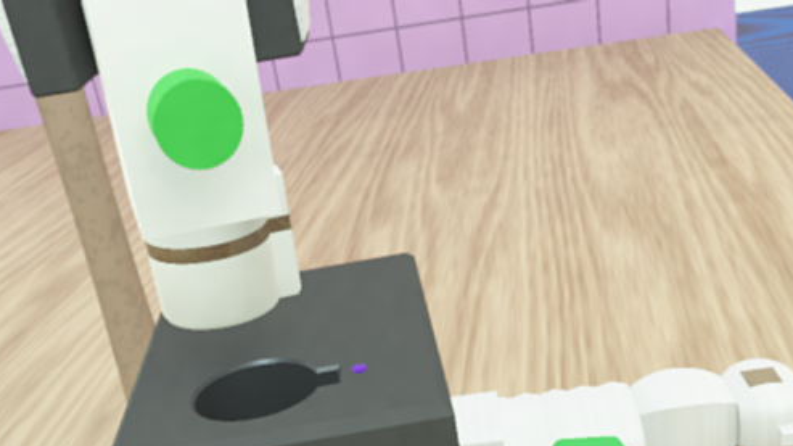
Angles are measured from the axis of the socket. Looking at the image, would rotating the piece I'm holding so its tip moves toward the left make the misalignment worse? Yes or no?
Yes
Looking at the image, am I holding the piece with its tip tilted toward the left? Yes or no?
Yes
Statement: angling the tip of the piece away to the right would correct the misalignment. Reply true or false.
true
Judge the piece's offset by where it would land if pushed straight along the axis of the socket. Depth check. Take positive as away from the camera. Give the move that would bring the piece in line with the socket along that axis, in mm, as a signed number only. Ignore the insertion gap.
-10.0
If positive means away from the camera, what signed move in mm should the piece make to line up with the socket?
-10.0 mm
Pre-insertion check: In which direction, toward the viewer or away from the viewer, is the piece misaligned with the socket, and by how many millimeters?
Away from the viewer, 10.0 mm
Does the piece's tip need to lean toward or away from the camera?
It needs to lean toward the camera.
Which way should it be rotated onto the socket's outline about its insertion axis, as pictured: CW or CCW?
CW
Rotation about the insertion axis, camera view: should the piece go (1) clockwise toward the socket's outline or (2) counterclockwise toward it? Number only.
1
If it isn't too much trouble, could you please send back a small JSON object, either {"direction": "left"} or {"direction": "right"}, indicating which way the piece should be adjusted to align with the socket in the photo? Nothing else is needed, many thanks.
{"direction": "right"}
